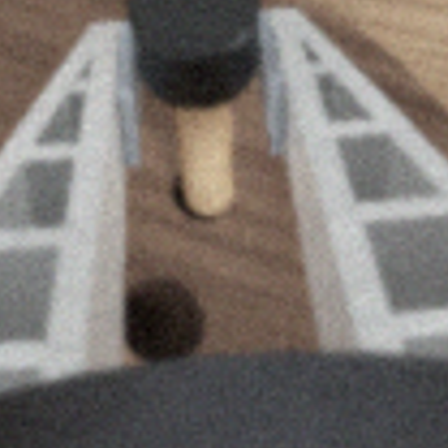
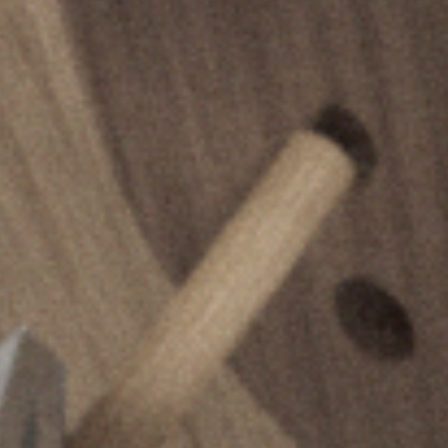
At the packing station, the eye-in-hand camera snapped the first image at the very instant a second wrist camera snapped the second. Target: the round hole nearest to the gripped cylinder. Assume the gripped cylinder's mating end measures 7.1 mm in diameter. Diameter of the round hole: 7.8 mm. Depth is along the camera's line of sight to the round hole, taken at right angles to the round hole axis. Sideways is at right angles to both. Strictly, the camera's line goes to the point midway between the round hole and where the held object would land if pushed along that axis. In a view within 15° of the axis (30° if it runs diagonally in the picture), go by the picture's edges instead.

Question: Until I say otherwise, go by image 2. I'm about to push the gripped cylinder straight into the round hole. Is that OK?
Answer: No. Tilt the gripped cylinder's back end 16° up in the image and 14° towards the camera, pivoting on its leading end. Move the gripped cylinder 1.0 mm away from the camera. Then push it straight in.
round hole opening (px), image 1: (198, 193)
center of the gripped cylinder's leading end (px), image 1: (208, 192)
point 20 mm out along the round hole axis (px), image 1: (243, 152)
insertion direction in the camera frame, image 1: [-0.30, 0.36, 0.88]
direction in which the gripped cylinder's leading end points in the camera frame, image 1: [0.05, 0.48, 0.87]
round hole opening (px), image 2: (339, 146)
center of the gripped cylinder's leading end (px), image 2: (323, 157)
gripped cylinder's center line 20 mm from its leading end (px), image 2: (204, 320)
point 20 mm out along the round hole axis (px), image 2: (201, 246)
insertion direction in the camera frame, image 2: [0.73, -0.44, 0.52]
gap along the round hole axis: 3.4 mm
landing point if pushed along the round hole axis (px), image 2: (344, 141)
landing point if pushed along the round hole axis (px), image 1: (201, 199)
